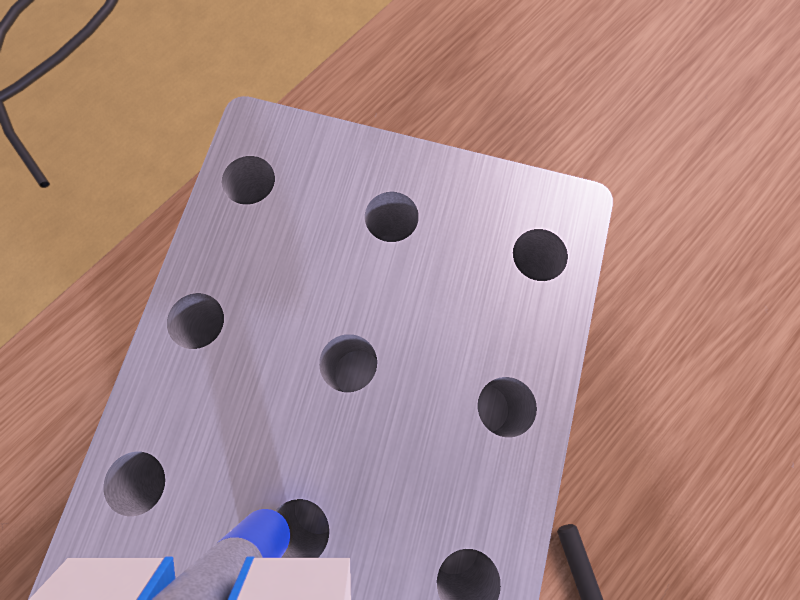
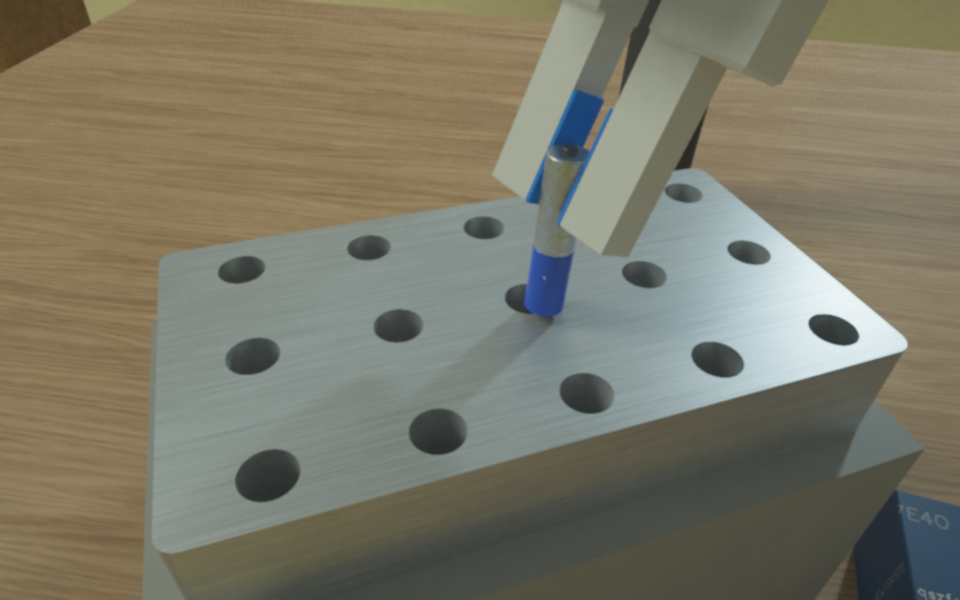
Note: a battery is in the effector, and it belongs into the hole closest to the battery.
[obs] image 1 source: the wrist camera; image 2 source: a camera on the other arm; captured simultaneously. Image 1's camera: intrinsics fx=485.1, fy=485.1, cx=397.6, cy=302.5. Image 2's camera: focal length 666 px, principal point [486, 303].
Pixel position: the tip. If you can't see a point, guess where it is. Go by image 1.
[264, 535]
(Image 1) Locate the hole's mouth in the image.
[298, 532]
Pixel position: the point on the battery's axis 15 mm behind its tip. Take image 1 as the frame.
[240, 562]
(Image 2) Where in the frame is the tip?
[543, 305]
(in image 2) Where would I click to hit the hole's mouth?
[528, 298]
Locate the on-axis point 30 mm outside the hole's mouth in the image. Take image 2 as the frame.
[536, 204]
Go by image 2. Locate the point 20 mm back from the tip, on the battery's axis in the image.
[554, 242]
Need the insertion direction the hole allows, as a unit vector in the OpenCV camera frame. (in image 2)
[-0.03, 0.76, 0.65]
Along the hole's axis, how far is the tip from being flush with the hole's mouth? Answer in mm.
2 mm
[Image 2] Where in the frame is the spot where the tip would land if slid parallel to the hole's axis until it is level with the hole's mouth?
[543, 311]
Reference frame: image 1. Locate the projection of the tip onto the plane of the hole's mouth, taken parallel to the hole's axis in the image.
[267, 533]
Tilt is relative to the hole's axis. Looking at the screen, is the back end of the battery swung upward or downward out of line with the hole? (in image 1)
downward
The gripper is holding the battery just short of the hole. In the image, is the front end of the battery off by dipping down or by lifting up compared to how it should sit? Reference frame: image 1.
up
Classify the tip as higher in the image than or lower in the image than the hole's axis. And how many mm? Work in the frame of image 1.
0 mm
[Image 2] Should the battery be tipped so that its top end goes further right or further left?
left
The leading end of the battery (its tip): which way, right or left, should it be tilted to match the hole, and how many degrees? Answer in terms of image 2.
Right, 2.7°
